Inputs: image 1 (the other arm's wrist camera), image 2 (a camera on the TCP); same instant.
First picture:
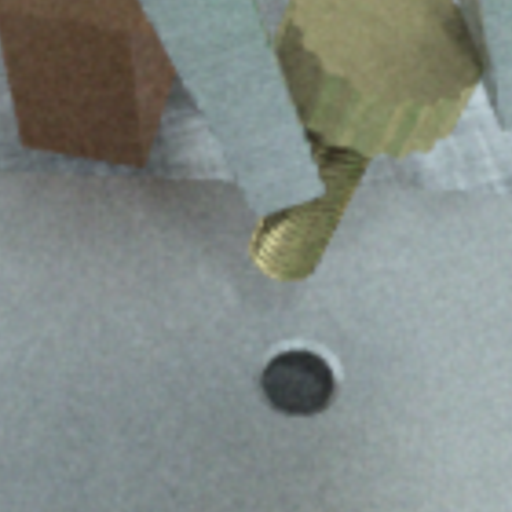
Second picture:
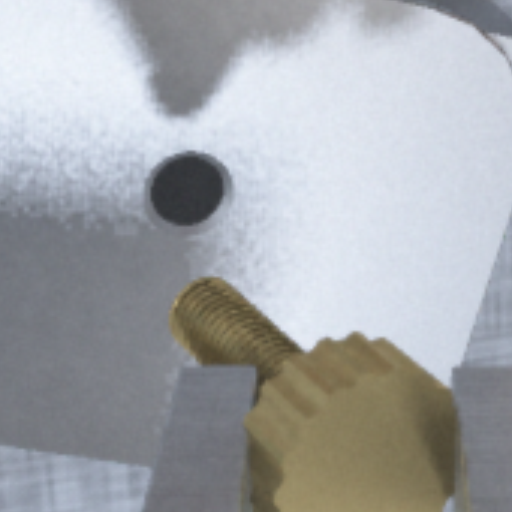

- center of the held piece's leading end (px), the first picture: (282, 254)
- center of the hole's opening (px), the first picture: (298, 377)
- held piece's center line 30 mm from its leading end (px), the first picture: (373, 62)
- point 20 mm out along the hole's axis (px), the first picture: (299, 289)
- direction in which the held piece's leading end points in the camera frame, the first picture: [-0.28, 0.62, 0.73]
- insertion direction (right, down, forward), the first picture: [0.01, 0.57, 0.82]
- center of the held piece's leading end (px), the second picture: (202, 310)
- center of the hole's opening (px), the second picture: (188, 194)
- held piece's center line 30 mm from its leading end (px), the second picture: (347, 449)
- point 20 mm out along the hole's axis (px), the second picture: (211, 269)
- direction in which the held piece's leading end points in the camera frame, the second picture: [-0.50, -0.17, 0.85]
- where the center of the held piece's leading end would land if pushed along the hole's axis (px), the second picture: (171, 198)
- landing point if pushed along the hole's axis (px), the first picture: (282, 383)
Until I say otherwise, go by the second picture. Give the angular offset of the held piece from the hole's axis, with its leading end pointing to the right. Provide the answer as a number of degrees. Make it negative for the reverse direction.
-17
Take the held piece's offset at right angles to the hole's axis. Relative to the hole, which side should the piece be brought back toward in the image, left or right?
Right
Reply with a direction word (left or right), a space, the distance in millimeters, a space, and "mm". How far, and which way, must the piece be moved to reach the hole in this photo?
right 2.1 mm
